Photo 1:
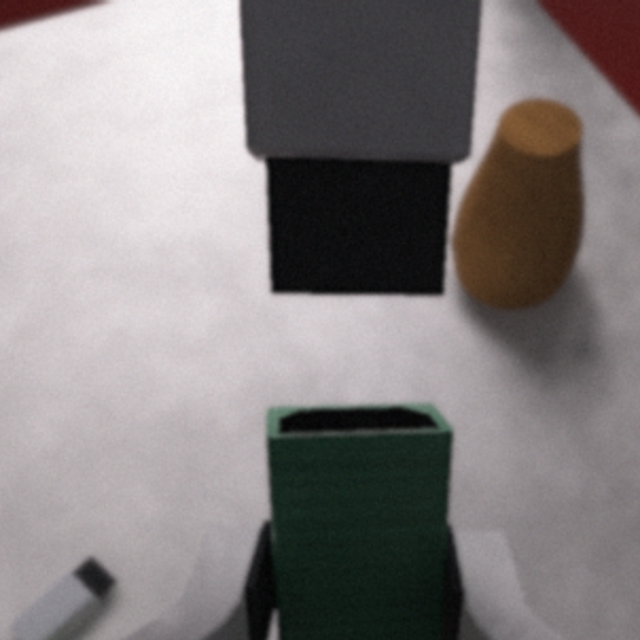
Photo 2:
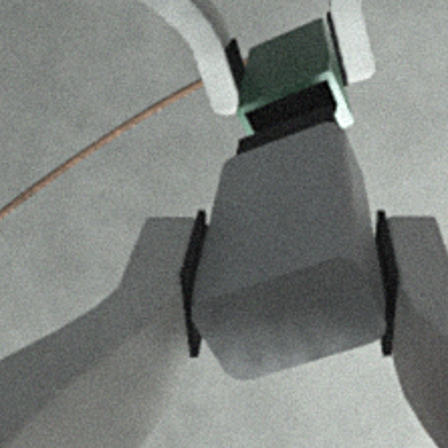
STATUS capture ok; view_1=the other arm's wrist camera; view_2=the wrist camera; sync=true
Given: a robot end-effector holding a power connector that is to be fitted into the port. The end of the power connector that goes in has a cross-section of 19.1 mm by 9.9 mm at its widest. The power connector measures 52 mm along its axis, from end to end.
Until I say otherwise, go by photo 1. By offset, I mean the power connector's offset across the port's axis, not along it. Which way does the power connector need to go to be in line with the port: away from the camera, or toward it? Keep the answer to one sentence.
It needs to go away from the camera.

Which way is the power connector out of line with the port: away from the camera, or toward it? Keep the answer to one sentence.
It is out of line toward the camera.

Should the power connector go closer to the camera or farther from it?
Farther
